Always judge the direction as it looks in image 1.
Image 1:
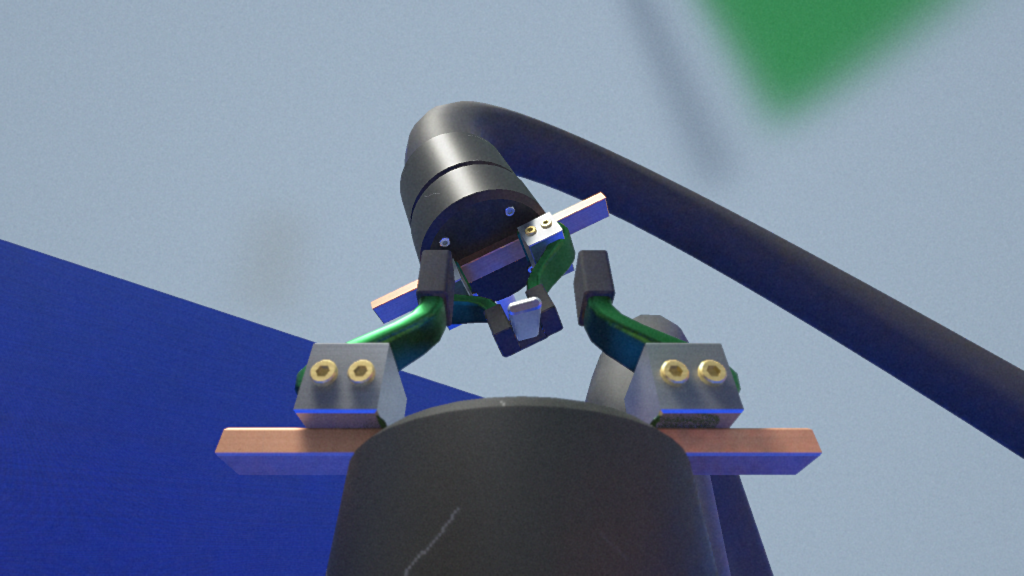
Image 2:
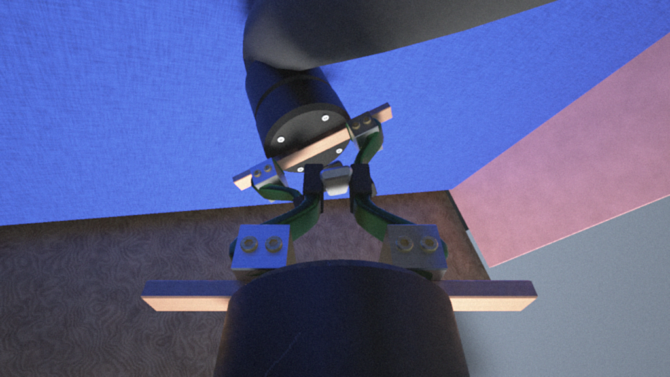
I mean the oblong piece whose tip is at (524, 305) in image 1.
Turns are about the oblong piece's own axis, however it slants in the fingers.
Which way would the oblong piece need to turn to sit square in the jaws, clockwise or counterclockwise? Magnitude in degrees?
Counterclockwise, 11°
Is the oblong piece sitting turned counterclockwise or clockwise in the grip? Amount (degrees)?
Clockwise, 11°
